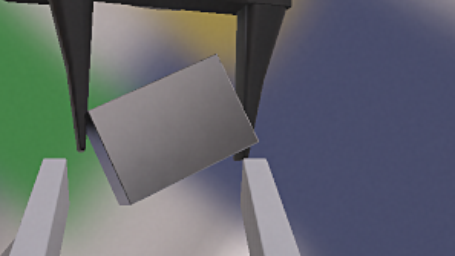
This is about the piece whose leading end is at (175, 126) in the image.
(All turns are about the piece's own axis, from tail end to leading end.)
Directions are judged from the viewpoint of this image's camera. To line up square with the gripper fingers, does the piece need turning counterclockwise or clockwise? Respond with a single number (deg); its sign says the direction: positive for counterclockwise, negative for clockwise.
-27.9
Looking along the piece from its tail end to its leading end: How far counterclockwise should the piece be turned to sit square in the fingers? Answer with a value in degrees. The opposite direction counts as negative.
27.9
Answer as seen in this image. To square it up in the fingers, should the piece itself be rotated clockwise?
yes
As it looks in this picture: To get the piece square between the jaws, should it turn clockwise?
yes
